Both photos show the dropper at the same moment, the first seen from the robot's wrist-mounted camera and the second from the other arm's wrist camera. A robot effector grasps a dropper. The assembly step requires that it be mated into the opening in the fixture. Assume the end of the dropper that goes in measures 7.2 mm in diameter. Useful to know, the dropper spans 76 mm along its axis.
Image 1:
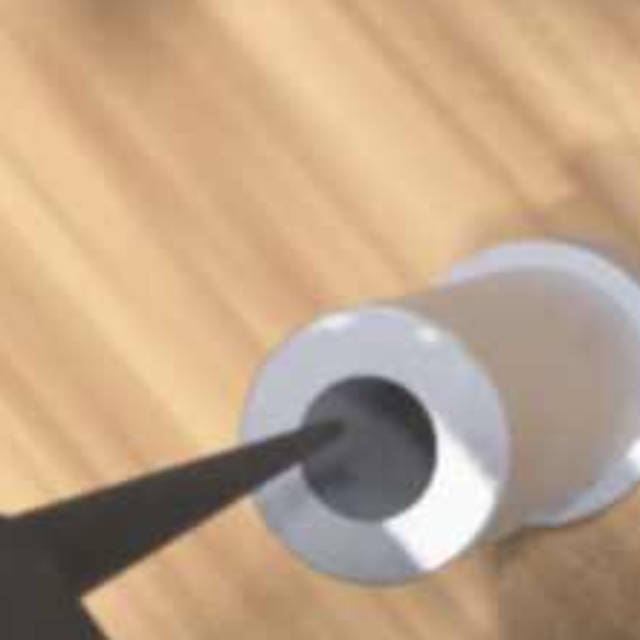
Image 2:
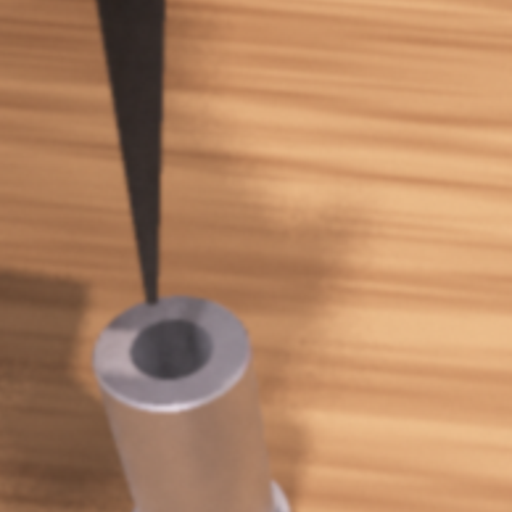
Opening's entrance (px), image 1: (366, 449)
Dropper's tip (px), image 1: (336, 427)
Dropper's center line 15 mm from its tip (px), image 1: (193, 492)
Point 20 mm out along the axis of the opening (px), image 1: (247, 495)
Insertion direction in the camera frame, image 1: [0.55, -0.23, 0.80]
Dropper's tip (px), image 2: (152, 302)
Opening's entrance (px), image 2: (171, 349)
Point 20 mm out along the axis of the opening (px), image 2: (143, 223)
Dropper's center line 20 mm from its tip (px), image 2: (140, 134)
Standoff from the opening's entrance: 0.0120 m
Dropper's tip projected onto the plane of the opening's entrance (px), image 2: (168, 373)
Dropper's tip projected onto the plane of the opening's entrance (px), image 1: (403, 403)
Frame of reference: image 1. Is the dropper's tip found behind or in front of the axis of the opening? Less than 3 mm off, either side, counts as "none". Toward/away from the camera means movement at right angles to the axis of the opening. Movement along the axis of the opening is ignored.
In front
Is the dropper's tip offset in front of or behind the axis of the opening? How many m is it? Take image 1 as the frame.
0.0037 m in front
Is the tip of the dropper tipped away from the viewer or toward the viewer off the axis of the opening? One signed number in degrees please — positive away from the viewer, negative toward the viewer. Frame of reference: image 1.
-14
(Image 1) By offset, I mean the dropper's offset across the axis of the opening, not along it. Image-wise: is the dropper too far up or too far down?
Too far up
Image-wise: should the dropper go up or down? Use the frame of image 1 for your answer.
Down
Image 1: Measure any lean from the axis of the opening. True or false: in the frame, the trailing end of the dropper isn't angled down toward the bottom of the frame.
False
